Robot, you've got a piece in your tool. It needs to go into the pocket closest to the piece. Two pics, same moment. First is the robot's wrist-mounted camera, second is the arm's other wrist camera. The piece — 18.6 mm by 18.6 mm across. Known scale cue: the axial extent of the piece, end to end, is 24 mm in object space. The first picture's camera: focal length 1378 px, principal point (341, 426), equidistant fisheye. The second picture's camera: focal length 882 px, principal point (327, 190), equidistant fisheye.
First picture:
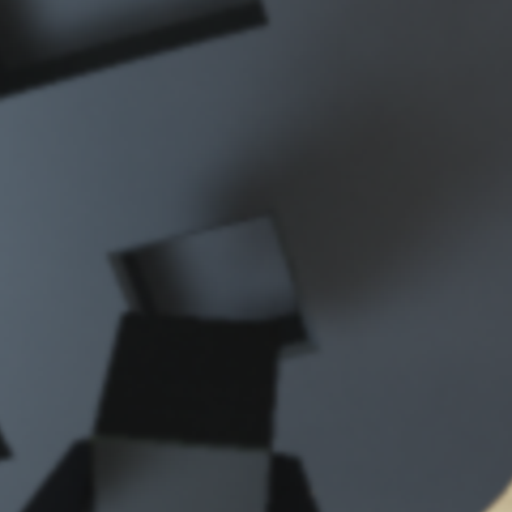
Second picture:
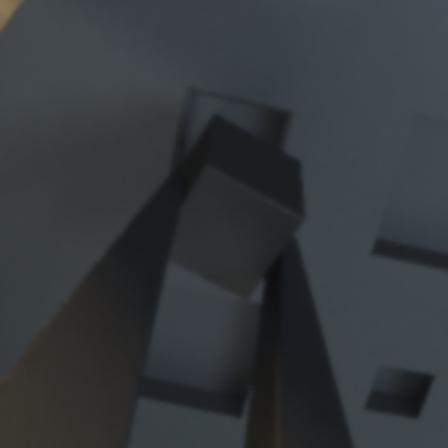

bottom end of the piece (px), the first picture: (199, 380)
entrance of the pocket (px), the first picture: (215, 303)
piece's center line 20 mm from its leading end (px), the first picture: (182, 490)
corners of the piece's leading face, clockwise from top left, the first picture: (121, 309), (282, 321), (273, 447), (123, 435)
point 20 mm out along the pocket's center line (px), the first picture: (211, 399)
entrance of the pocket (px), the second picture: (228, 148)
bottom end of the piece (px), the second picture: (232, 175)
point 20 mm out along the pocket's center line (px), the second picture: (218, 188)
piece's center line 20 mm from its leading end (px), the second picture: (228, 225)
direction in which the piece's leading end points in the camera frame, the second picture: [-0.06, -0.44, 0.89]
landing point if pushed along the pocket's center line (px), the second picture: (238, 146)
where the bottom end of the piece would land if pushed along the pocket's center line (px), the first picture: (203, 312)
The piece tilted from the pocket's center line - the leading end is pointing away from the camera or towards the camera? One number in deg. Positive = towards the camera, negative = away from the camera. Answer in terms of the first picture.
-0.2
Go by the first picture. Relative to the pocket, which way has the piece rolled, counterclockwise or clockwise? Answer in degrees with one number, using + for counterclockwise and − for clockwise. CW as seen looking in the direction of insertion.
-19.0
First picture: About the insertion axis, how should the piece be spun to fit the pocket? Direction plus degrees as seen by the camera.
CCW 19.0°
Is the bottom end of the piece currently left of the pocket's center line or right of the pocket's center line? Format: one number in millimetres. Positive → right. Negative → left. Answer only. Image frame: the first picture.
-1.5
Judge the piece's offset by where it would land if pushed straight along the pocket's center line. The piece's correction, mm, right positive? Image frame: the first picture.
1.5 mm
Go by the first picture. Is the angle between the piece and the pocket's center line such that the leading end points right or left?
right
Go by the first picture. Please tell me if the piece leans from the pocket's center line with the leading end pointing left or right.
right
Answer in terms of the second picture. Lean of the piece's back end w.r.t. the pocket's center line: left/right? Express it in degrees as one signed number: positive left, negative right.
-3.2
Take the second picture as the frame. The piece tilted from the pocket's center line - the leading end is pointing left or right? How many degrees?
left, 3.2 degrees
